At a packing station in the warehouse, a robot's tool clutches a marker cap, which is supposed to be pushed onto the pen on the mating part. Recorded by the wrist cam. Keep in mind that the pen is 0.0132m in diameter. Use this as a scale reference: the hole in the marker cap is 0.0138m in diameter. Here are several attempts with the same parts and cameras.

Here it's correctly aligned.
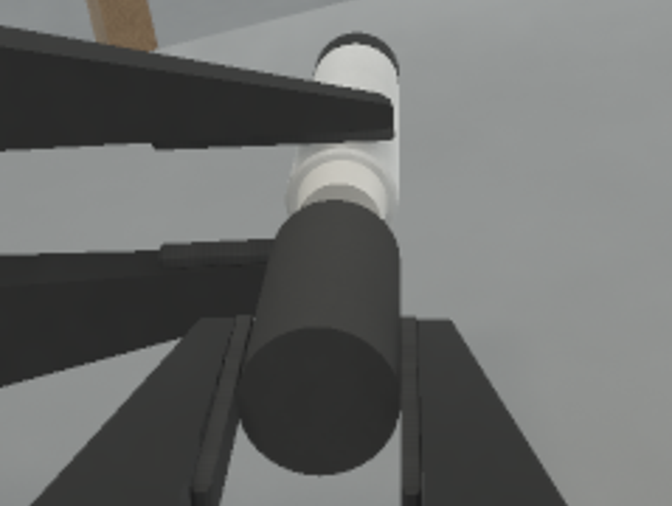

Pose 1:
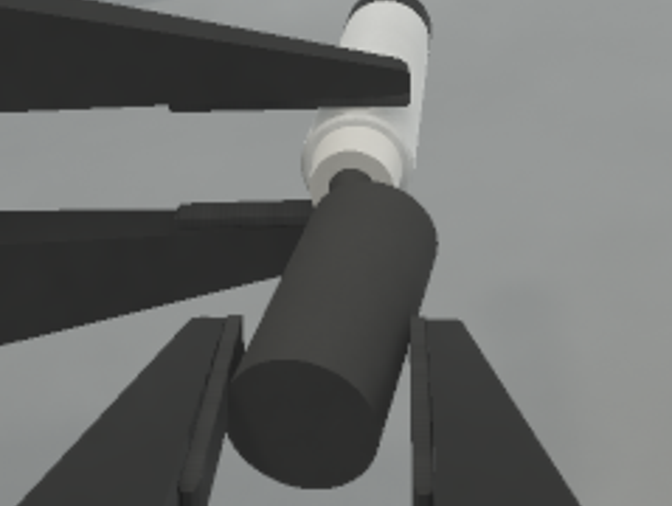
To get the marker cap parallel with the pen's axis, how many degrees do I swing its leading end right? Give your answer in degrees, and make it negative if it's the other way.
-6

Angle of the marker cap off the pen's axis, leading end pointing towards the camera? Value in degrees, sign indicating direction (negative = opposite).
9
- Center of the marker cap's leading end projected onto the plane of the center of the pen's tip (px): x=378, y=207

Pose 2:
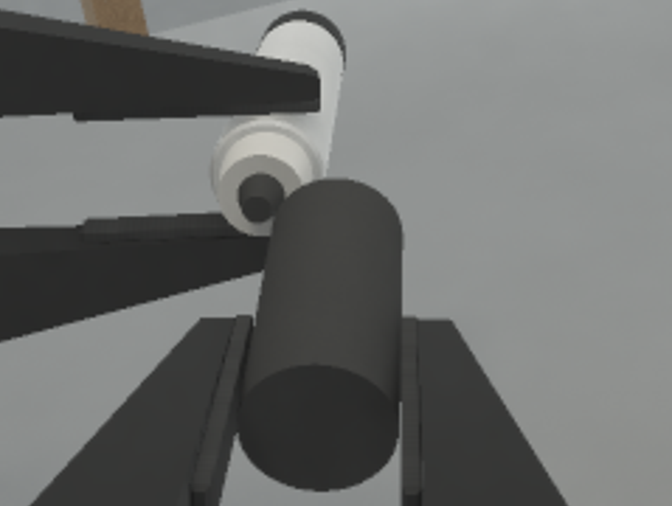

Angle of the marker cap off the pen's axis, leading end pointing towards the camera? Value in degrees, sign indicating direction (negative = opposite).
11
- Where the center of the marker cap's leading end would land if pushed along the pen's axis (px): x=339, y=218

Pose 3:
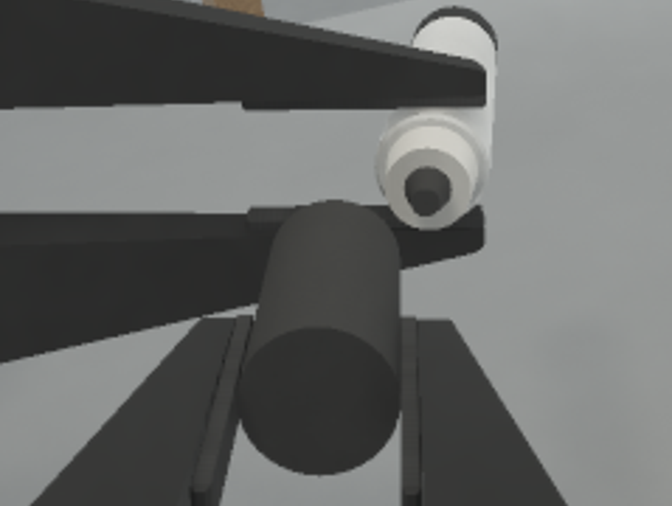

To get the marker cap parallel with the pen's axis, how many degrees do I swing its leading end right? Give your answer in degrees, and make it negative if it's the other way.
5

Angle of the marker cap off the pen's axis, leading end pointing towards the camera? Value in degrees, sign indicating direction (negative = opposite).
-1

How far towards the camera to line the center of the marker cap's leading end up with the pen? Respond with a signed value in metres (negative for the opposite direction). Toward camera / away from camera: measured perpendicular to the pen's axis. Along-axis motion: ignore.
0.008
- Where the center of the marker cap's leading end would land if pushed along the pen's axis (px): x=341, y=241

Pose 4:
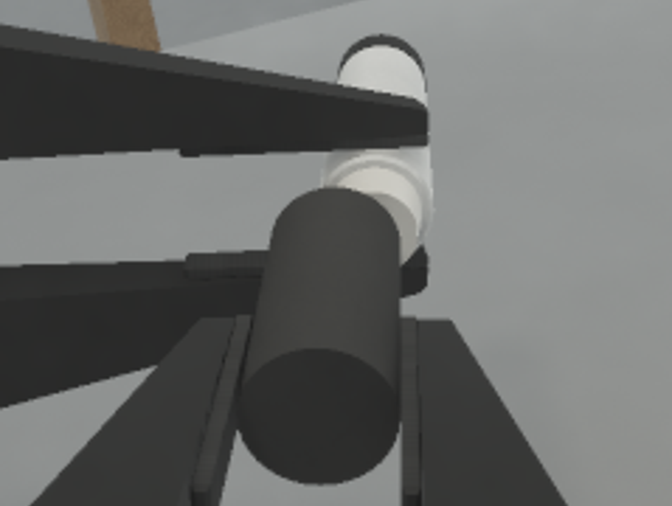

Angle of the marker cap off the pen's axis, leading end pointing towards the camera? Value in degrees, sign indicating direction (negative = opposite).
6

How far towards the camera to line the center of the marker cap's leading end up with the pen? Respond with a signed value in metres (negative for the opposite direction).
-0.001
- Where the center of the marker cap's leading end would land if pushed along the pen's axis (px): x=336, y=241

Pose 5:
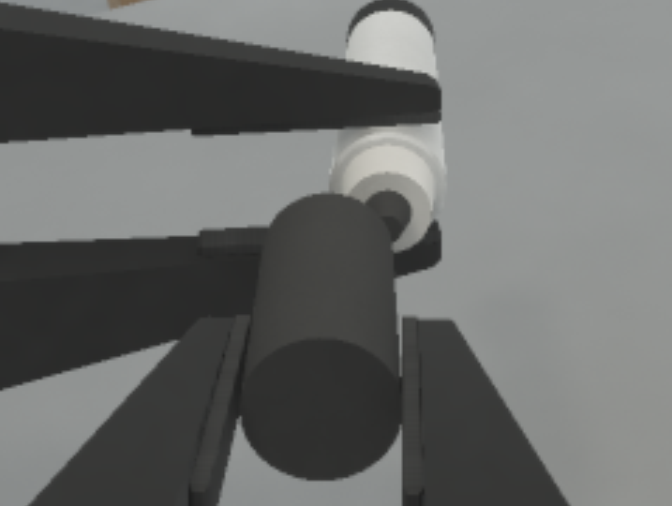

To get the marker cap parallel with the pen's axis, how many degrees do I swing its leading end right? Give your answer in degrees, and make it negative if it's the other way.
2

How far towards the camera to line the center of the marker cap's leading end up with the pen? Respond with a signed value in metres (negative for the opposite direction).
0.003
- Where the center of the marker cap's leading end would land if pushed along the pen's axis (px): x=328, y=246
